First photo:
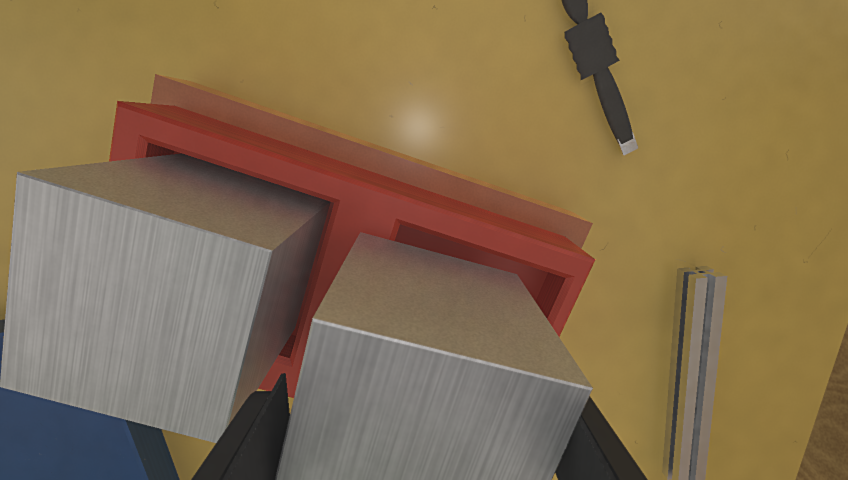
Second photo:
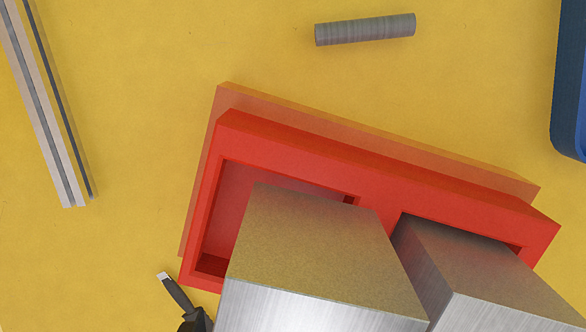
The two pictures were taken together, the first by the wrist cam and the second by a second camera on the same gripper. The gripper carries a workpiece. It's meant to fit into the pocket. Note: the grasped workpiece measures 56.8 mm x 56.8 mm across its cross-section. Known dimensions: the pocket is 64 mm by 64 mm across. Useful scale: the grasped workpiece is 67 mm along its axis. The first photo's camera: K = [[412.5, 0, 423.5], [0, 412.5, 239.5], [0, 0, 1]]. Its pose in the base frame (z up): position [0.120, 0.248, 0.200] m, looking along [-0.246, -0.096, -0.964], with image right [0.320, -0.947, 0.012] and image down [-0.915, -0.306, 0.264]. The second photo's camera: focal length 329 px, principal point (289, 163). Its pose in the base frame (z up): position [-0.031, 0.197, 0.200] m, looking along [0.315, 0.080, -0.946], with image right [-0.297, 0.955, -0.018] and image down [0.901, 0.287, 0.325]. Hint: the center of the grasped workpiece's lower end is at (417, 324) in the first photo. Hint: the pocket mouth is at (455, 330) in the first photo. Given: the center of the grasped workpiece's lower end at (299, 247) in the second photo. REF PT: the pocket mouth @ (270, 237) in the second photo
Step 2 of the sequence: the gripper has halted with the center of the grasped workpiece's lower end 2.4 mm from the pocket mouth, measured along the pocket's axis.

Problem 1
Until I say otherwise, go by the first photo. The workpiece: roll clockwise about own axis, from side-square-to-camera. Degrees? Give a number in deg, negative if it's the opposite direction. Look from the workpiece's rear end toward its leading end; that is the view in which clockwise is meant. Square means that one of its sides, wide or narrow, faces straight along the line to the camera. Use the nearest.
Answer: 15

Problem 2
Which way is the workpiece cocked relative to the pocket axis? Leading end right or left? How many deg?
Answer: 0°

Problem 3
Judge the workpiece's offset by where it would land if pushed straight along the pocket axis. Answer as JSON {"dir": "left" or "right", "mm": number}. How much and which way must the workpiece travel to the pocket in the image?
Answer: {"dir": "right", "mm": 13.5}

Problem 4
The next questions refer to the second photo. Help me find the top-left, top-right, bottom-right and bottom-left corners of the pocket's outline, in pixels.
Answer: (222, 159), (355, 199), (311, 304), (193, 273)

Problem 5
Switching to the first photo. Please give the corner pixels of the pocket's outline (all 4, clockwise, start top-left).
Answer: (399, 225), (567, 279), (503, 422), (349, 378)

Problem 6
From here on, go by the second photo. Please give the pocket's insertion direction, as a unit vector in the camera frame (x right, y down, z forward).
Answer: [0.02, -0.32, 0.95]

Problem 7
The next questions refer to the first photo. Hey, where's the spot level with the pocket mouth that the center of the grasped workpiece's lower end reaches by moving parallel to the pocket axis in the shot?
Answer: (417, 321)

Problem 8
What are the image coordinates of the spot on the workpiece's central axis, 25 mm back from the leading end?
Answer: (417, 362)

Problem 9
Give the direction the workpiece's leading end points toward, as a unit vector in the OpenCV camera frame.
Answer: [-0.01, -0.26, 0.96]

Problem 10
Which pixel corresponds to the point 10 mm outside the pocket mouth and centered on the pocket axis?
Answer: (457, 344)

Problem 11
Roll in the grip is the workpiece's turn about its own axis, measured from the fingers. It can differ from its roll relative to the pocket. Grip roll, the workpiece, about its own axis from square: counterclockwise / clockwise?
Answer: clockwise

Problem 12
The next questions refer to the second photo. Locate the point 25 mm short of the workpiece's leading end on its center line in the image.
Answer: (299, 281)

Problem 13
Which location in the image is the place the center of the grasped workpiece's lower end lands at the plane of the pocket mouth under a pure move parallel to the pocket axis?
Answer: (299, 244)

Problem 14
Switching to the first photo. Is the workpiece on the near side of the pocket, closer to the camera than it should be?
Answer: Yes

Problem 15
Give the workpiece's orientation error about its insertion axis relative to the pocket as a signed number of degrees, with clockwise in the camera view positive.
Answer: -3°

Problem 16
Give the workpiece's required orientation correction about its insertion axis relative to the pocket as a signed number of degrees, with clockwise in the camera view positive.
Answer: 3°

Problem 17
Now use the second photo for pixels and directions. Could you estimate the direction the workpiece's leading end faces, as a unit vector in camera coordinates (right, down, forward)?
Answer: [0.02, -0.32, 0.95]
